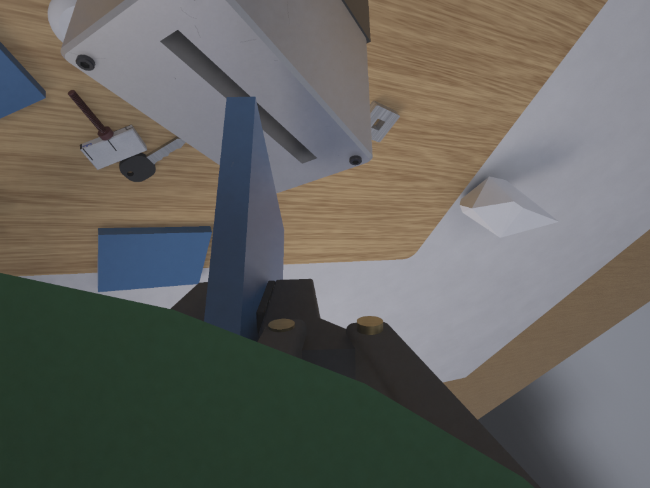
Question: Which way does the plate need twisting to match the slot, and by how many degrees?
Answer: Counterclockwise, 31°
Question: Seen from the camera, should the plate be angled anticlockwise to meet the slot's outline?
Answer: Yes
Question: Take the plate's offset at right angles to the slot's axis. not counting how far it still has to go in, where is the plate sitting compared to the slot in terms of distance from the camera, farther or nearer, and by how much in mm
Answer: nearer, 1.4 mm
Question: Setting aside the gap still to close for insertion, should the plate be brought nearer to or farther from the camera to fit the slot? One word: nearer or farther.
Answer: farther
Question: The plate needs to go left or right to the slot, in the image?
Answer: Left
